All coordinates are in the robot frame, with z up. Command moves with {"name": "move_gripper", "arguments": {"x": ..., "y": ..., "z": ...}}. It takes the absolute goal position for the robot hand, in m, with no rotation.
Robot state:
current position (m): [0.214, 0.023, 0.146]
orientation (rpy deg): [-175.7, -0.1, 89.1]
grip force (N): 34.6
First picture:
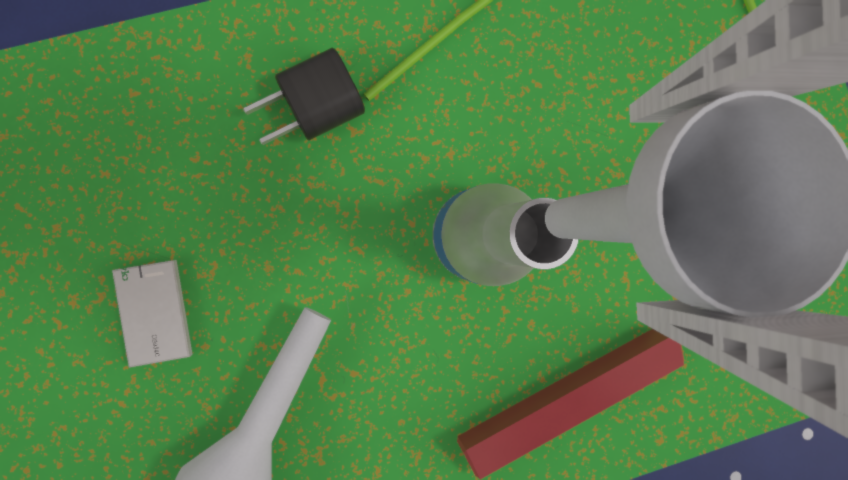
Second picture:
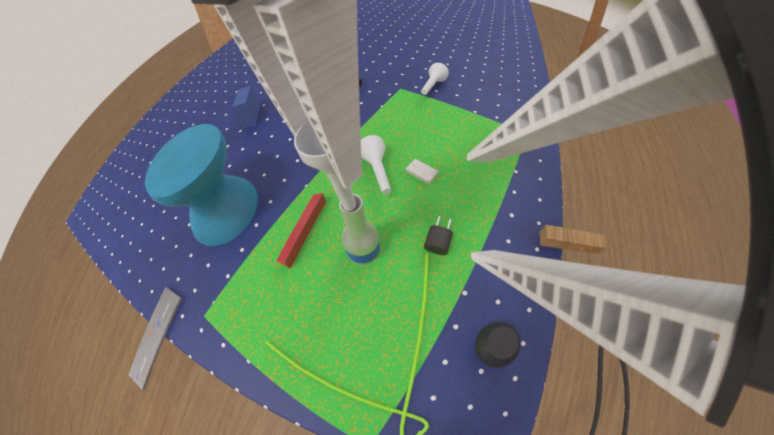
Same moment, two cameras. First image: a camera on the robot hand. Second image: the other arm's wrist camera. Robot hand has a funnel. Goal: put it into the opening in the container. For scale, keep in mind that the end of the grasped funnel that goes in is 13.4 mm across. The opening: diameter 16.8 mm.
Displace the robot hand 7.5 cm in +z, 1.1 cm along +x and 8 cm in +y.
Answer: {"name": "move_gripper", "arguments": {"x": 0.225, "y": 0.103, "z": 0.221}}
